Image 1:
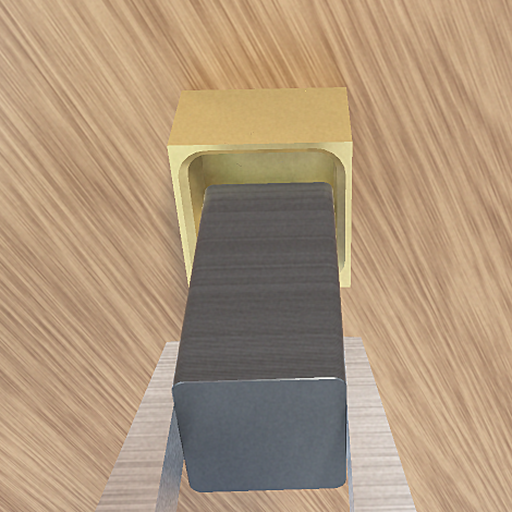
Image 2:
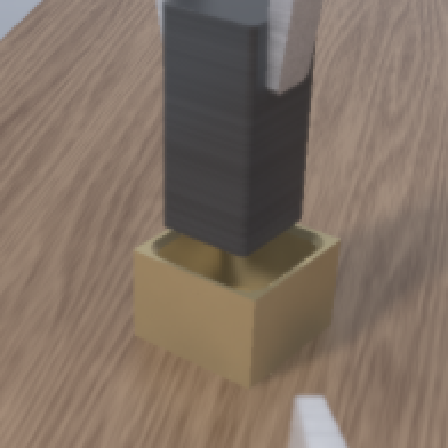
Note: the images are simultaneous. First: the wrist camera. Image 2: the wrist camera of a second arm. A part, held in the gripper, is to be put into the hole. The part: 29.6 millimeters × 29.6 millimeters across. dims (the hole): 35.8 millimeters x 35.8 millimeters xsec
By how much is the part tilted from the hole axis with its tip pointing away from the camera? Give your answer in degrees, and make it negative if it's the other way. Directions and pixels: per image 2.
0
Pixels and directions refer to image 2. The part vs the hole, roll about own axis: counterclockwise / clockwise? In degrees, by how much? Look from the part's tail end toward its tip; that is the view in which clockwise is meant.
0 degrees
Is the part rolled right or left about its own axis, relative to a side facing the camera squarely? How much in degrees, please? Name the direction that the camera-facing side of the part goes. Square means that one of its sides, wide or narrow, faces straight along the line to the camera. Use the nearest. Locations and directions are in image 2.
35 degrees left
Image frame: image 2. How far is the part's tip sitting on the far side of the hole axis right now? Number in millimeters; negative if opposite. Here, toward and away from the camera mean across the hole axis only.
0.9
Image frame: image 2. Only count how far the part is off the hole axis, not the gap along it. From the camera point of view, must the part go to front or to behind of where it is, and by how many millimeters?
To front, 0.9 mm
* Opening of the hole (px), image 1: (265, 221)
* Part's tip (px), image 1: (271, 236)
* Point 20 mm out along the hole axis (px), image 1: (262, 269)
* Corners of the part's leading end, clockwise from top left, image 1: (203, 184), (333, 181), (333, 283), (216, 286)
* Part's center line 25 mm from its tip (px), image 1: (269, 301)
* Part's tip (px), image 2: (232, 221)
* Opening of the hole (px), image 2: (237, 244)
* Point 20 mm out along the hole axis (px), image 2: (240, 182)
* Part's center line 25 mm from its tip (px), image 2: (235, 141)
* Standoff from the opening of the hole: 6.9 mm
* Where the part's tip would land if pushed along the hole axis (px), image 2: (231, 242)
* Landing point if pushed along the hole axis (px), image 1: (272, 220)
